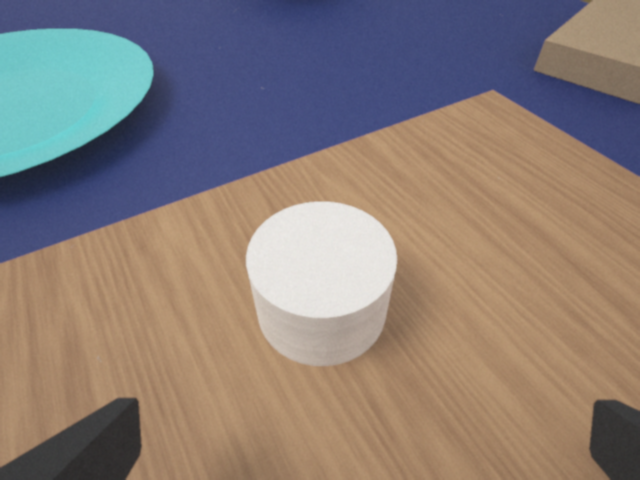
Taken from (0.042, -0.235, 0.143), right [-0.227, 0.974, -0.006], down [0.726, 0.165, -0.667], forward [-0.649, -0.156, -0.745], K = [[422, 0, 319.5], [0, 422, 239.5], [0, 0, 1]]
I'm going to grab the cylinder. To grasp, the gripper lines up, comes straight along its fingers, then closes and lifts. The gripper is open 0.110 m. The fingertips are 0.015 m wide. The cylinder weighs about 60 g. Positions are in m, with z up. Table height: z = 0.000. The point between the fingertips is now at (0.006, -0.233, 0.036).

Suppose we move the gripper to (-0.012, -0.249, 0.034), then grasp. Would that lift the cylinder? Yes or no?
No

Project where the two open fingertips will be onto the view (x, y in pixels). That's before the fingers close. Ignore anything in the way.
(122, 349) and (514, 350)

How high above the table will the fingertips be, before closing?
0.034 m
